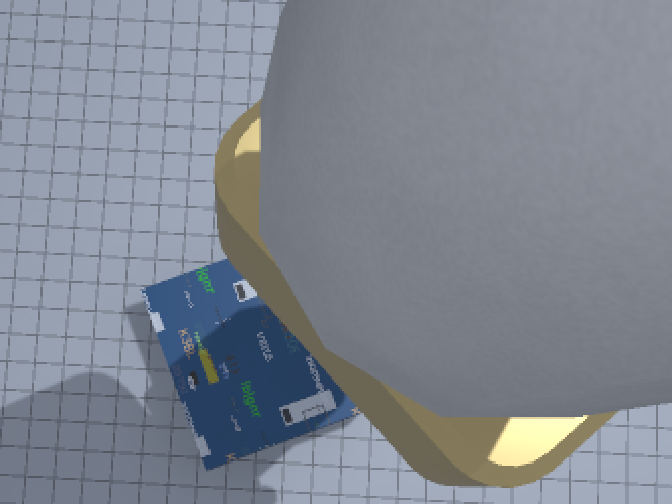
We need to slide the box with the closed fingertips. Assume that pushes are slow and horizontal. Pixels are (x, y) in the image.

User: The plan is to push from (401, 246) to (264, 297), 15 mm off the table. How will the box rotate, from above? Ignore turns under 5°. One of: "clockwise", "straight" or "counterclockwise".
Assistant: counterclockwise
